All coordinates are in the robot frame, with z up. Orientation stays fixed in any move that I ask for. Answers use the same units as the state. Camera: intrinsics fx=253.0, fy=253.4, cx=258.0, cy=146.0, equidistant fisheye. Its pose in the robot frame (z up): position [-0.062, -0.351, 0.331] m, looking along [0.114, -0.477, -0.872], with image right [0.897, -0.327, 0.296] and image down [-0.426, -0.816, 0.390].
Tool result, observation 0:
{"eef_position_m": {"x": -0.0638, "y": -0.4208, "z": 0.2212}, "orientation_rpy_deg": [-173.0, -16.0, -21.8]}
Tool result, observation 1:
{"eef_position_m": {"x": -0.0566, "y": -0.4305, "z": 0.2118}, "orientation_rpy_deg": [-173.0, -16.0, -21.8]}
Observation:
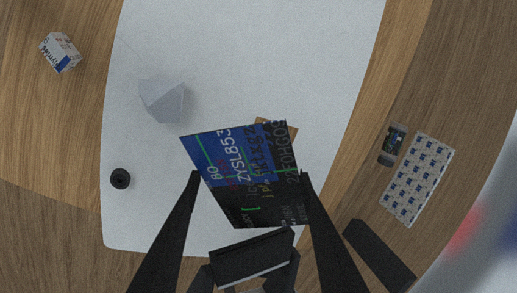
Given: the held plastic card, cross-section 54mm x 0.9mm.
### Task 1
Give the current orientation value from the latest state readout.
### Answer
[-173.0, -16.0, -21.8]

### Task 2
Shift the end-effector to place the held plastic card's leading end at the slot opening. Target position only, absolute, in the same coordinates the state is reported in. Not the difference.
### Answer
{"x": -0.0724, "y": -0.4337, "z": 0.2153}
